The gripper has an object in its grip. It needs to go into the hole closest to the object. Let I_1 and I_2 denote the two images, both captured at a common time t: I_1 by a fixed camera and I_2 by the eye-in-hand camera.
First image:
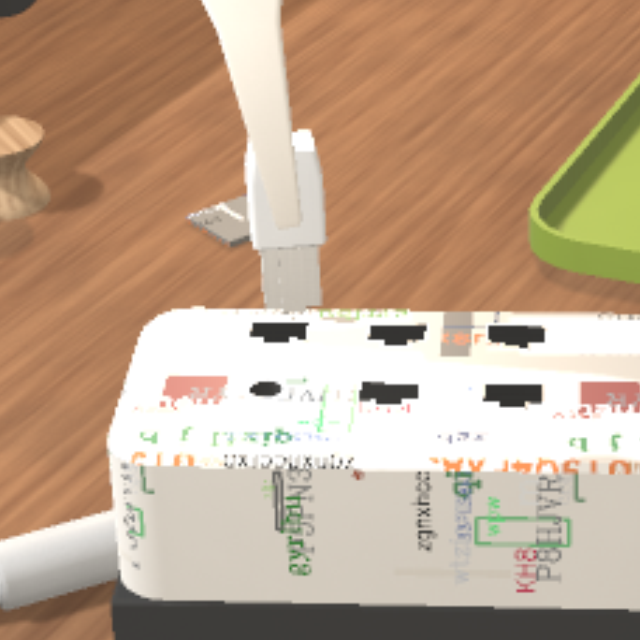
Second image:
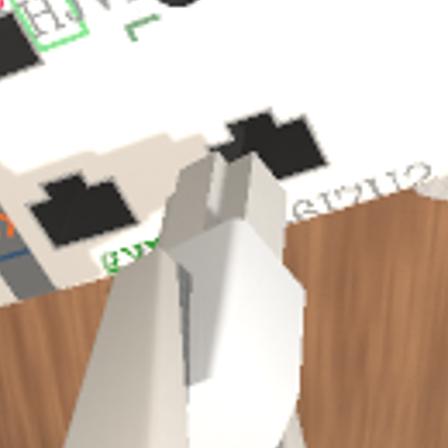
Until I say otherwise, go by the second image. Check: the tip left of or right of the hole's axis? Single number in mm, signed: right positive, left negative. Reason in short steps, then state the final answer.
Tip at (227, 194), hole at (267, 156)
Gap along the axis ≈ 8.0 mm
Pushed straight in, it lands at (234, 153)
Its miss has a component of 33.1 px left
Scale that way ≈ 8.64 px/mm
Offset = 33.1 / 8.64 = 3.8 mm
Answer: -3.8
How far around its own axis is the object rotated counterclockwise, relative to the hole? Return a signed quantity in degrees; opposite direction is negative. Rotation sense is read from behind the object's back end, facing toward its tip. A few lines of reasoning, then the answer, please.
Across its tip, its midline runs from (185, 215) to (271, 171)
Matched to the hole, that would run from (180, 209) to (275, 178)
So it's rolled about 10° counterclockwise
Answer: 10
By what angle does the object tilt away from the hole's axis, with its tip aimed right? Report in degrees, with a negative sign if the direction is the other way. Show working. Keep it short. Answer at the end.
Tip at (227, 194)
30 mm back along its center line: (197, 390)
If it were straight, that would be at (190, 390)
The difference has a component of 6.2 px right
At about 11.19 px/mm, that's 6.2 / 11.19 = 0.6 mm
Its back end leans asin(0.6 / 30) = 1° that way, so its tip points left
Answer: -1
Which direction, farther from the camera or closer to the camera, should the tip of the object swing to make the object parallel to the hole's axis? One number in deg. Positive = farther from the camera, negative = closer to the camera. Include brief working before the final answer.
If it were straight, the object would be seen about 37° from end-on
It's seen about 37° from end-on
Its back end leans 37 - 37 = 0°
Answer: 0
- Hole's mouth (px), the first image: (278, 330)
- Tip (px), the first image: (292, 301)
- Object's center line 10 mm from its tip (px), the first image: (289, 258)
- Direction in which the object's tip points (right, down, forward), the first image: [0.03, 0.85, 0.53]
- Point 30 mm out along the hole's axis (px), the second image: (242, 334)
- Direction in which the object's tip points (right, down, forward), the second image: [0.10, -0.50, 0.86]
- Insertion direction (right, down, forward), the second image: [0.12, -0.50, 0.86]
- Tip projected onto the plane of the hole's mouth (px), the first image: (294, 335)
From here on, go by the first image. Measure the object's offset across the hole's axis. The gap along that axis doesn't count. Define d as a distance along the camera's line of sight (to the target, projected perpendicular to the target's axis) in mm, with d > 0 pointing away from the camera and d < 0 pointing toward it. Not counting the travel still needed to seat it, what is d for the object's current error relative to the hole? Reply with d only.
-2.2
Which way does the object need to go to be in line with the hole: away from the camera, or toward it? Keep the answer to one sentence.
It needs to go away from the camera.
